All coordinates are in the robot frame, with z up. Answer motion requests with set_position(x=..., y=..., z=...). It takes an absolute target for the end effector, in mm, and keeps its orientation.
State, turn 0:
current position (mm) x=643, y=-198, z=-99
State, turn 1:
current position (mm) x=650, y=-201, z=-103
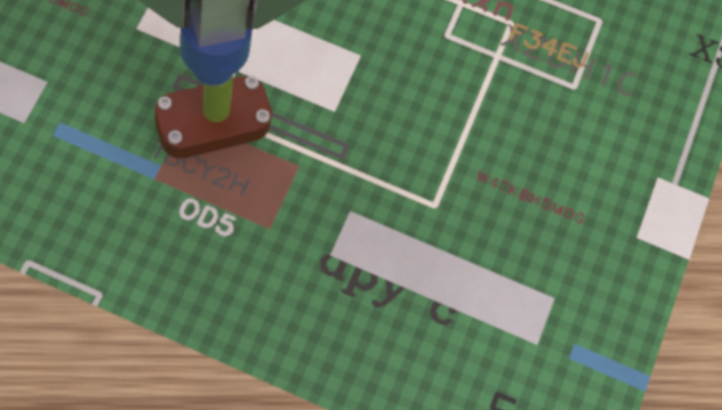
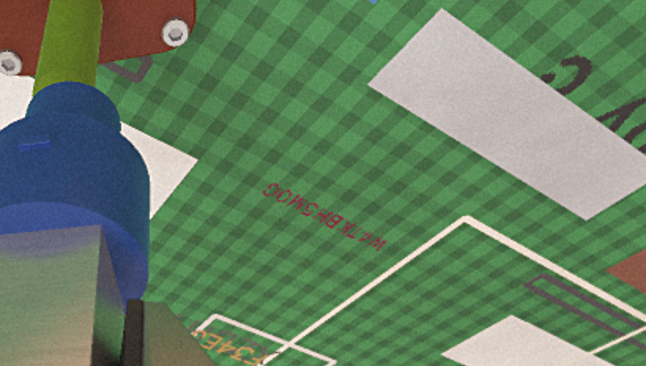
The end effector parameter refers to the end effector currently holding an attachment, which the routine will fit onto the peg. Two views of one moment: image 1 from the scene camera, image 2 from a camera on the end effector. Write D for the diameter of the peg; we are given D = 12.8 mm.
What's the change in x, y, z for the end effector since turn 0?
x=7, y=-3, z=-4
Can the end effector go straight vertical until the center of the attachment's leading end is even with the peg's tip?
set_position(x=650, y=-201, z=-114)
